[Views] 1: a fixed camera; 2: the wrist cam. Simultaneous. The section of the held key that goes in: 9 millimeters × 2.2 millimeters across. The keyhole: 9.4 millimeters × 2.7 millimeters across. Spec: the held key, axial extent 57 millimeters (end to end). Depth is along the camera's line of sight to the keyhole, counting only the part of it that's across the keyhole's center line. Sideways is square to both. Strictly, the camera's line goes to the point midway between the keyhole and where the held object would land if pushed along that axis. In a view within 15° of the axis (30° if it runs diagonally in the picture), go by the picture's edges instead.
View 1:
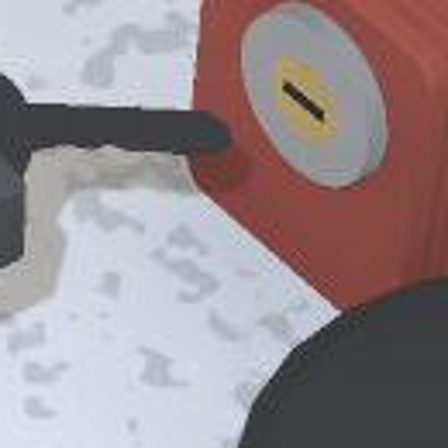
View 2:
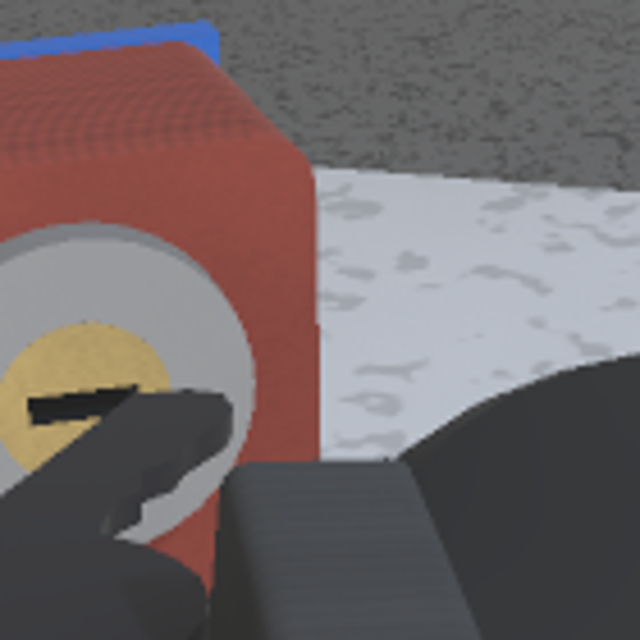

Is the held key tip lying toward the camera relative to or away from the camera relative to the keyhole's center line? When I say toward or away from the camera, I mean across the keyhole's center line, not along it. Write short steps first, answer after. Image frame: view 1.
View 1: leading end at (229,137), keyhole at (303,100)
View 2: leading end at (204,405), keyhole at (84,405)
Let g be the gap along the axis, d the offset away from view 1's camera, and s the offset downward in view 1
s ≈ -0.7 mm
In view 1 it looks 12.5 mm out along the axis: 0.85 g + 0.52 d = 12.5
In view 2 it looks 8.0 mm across the axis (right is positive): -0.8 d + 0.6 s = 8.0
Solving: g = 21.1 mm, d = -10.5 mm
Answer: Toward
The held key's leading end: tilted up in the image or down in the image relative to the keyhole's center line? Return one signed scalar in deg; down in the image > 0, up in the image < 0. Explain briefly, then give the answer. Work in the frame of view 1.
Leading end at (229,137)
30 mm back along its center line: (38,129)
If it were straight, that would be at (76,224)
The difference has a component of 102.5 px up in the image
At about 6.71 px/mm, that's 102.5 / 6.71 = 15.3 mm
Its tail end leans asin(15.3 / 30) = 31° that way, so its leading end points down in the image
Answer: 31
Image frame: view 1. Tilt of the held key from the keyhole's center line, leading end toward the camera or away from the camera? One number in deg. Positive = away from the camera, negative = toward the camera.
-10
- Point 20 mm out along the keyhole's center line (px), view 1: (206,156)
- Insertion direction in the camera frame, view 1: [0.79, -0.49, 0.37]
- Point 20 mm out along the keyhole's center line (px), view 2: (131,517)
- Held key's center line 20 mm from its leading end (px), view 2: (109,489)
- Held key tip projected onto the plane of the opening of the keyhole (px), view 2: (144,298)
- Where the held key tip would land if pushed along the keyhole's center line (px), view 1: (332,78)
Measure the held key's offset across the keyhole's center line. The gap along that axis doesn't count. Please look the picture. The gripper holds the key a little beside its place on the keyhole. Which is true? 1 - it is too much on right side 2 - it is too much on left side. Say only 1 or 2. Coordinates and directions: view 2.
1
